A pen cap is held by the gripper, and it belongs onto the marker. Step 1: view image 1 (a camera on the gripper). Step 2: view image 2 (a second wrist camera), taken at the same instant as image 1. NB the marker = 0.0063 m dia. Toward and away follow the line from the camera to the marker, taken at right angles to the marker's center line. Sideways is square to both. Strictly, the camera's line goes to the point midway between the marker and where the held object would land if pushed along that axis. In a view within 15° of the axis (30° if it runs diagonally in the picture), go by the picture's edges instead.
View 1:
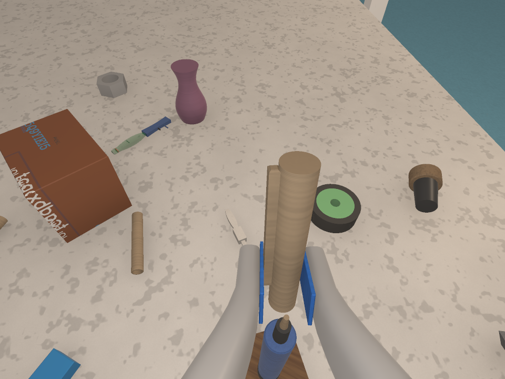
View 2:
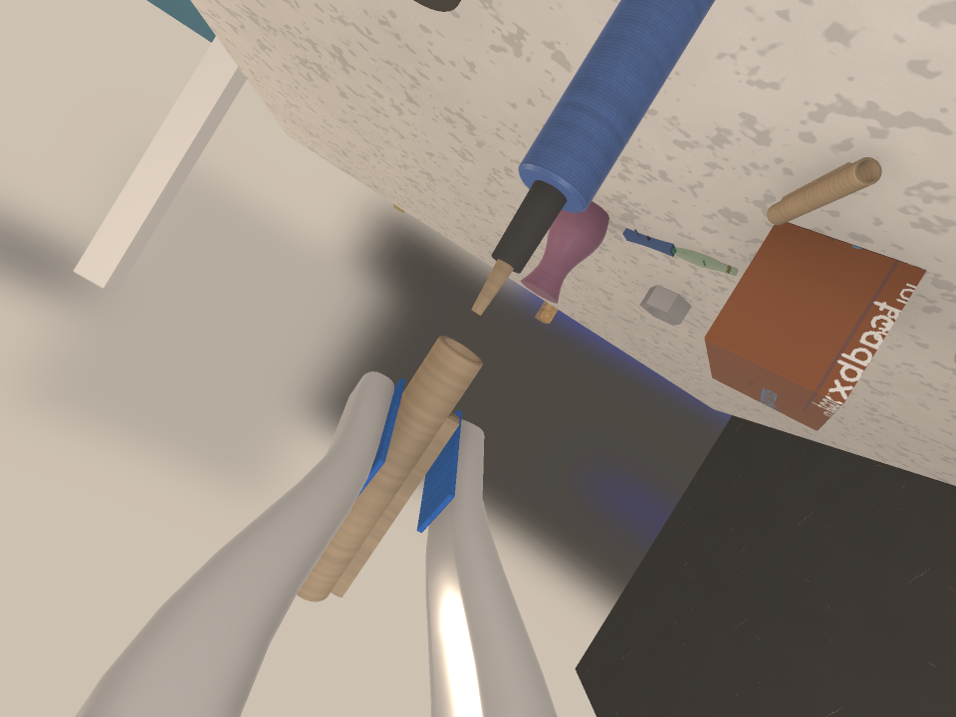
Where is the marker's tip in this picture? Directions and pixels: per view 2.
(476, 312)
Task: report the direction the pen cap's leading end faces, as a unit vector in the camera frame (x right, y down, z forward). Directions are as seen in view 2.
[0.54, -0.82, -0.19]
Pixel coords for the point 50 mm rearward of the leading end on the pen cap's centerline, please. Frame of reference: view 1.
(297, 177)
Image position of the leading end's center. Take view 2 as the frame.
(461, 349)
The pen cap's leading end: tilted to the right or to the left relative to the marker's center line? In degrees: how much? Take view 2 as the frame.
Right, 2 degrees
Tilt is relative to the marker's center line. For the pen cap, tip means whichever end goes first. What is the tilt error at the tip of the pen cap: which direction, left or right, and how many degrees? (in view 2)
Right, 2°
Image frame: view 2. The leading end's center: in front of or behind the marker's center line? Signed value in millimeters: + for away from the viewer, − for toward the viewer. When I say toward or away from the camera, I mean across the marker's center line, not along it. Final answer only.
4
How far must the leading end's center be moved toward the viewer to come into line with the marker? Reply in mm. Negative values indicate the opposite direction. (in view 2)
4
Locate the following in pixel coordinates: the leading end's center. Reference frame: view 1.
(281, 300)
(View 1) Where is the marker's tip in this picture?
(286, 317)
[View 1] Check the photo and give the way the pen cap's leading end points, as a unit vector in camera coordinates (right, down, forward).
[-0.01, 0.78, 0.63]
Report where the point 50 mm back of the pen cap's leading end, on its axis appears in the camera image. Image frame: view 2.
(319, 566)
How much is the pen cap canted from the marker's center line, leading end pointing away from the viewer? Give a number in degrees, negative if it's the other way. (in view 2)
-11
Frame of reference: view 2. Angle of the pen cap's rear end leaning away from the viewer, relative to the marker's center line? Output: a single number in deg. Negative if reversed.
11
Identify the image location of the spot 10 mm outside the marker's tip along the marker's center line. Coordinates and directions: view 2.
(444, 364)
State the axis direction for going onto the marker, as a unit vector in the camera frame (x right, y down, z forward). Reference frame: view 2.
[0.52, -0.85, -0.01]
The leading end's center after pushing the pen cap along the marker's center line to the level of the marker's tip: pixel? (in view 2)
(481, 317)
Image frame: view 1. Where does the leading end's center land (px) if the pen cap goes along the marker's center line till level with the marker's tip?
(280, 306)
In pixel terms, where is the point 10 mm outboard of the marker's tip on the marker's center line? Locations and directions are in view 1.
(289, 307)
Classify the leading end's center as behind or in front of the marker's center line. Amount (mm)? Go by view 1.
Behind, 3 mm
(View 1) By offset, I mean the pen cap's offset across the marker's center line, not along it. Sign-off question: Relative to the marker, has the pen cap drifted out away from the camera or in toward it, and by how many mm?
Out away from the camera, 3 mm
